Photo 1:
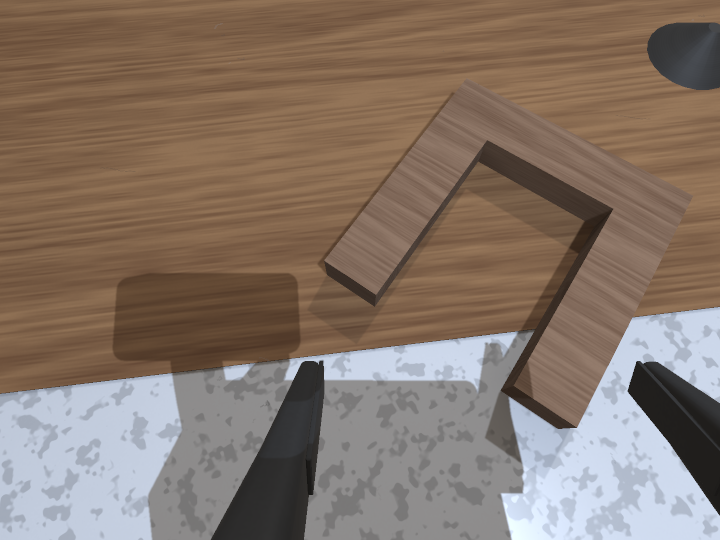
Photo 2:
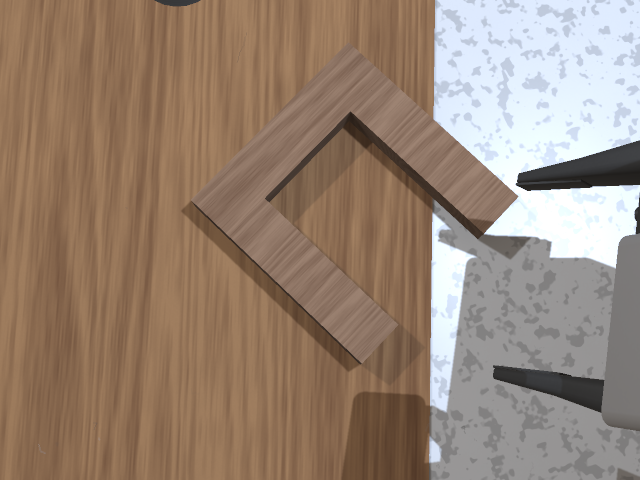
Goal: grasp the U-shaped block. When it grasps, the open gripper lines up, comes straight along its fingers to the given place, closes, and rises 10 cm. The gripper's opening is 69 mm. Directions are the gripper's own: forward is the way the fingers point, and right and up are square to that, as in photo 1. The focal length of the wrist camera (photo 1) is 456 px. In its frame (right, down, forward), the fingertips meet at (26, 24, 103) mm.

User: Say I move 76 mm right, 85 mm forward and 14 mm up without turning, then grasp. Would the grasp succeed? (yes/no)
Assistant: no

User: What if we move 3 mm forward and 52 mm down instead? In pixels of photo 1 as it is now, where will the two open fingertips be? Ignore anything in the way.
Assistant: (330, 521) and (578, 521)

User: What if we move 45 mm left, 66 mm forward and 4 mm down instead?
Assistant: (212, 268) and (403, 269)
